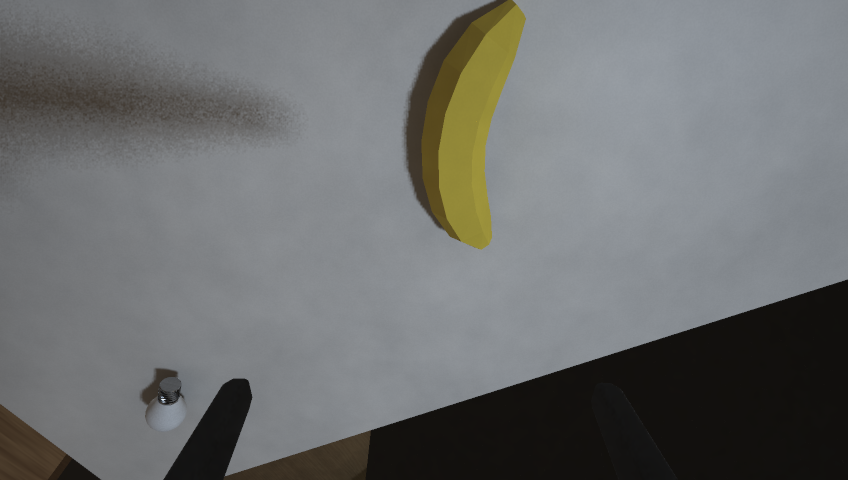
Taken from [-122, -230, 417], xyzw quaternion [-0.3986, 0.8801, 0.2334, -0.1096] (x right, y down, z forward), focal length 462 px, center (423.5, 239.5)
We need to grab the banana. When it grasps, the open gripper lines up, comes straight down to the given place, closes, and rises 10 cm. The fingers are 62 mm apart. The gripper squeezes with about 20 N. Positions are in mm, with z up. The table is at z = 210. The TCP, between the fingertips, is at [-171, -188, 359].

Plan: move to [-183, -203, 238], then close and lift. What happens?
The fingers miss it, and close on air.

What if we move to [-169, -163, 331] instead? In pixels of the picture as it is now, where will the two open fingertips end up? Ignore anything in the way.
[214, 344] and [465, 348]

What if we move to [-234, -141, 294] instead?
[358, 403] and [518, 404]

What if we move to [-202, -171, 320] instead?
[343, 367] and [556, 370]

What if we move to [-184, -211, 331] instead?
[400, 278] and [671, 282]

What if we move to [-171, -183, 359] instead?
[233, 401] and [570, 405]

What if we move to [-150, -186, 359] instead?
[142, 326] and [519, 332]
